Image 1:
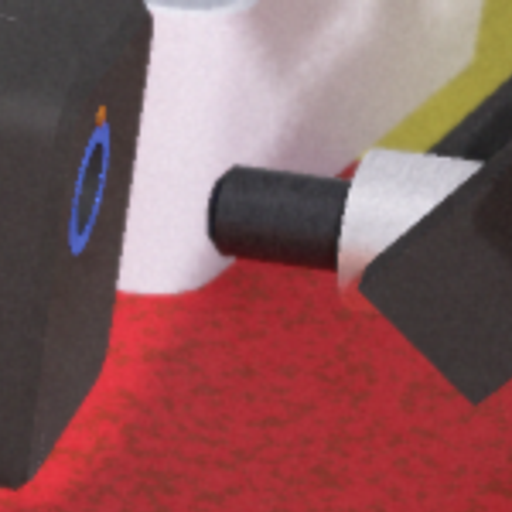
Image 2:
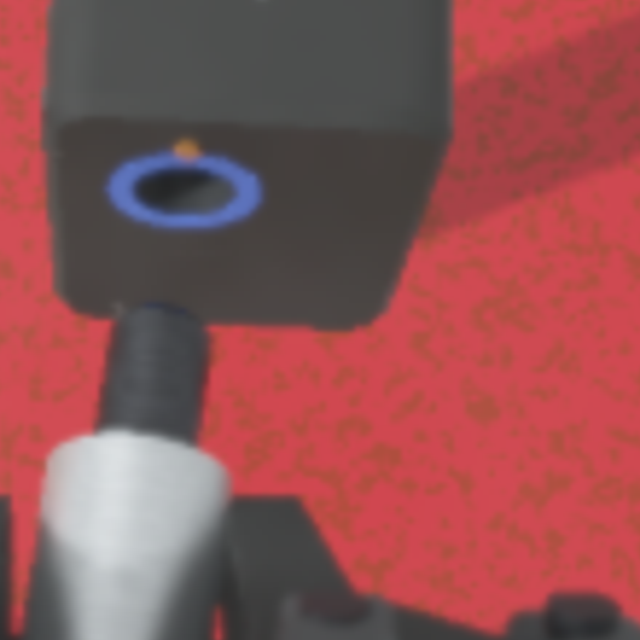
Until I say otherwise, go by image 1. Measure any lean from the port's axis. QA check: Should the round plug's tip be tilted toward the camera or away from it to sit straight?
The tip should be tilted 7° toward the camera.
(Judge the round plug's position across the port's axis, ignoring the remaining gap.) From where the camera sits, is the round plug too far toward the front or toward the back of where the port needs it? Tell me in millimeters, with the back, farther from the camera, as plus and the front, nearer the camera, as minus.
-2 mm
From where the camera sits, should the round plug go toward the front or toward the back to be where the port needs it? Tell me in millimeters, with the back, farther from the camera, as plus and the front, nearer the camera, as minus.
+2 mm
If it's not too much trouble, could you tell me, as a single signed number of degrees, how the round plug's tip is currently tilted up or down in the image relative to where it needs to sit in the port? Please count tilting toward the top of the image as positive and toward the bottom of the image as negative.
-4°
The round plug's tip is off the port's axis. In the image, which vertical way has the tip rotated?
Down
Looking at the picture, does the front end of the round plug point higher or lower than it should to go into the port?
lower
